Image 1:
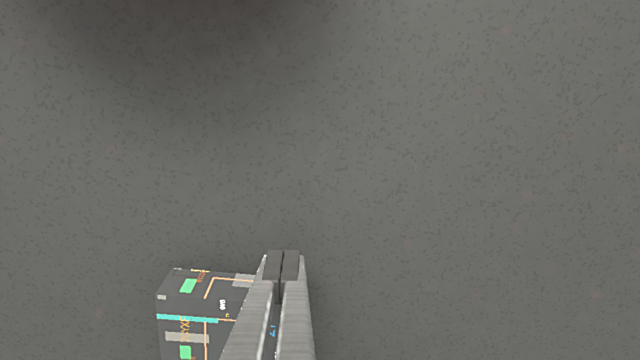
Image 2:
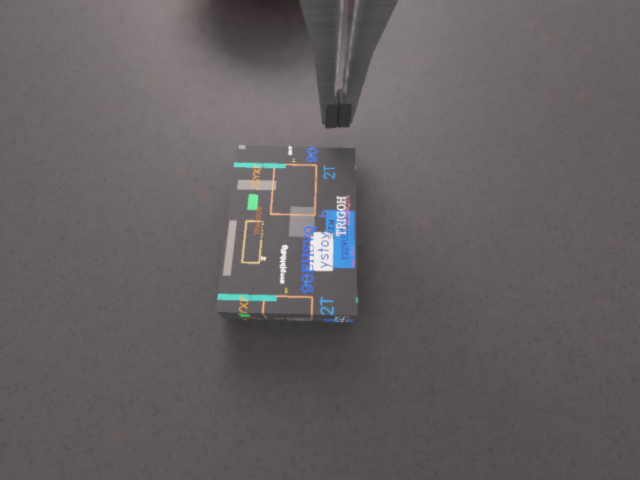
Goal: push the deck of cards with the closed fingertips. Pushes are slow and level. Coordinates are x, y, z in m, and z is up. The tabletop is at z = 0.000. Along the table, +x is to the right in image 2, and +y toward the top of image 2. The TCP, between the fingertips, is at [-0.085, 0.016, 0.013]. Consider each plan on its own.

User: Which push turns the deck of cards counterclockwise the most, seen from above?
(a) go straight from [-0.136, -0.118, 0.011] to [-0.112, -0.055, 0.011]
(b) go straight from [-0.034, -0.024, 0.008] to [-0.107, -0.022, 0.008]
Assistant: (b)

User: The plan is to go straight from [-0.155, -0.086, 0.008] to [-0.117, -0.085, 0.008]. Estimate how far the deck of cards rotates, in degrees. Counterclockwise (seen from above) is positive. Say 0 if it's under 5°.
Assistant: 23

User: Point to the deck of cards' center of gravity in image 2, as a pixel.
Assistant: [292, 229]

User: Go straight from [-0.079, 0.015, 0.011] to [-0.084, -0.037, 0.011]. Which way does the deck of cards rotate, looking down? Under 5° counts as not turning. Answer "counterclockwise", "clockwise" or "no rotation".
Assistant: clockwise

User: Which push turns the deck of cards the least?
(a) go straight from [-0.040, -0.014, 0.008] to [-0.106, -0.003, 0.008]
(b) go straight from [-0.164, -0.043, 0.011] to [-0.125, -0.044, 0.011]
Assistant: (b)

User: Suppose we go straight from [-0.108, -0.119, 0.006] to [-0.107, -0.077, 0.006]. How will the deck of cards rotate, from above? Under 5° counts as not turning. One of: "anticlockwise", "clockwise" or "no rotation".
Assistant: no rotation

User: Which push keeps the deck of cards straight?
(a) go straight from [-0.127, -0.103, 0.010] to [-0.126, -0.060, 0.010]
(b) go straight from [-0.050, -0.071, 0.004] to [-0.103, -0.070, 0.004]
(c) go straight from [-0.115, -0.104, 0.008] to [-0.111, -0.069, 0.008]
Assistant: (c)

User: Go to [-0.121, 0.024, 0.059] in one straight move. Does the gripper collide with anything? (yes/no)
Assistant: no
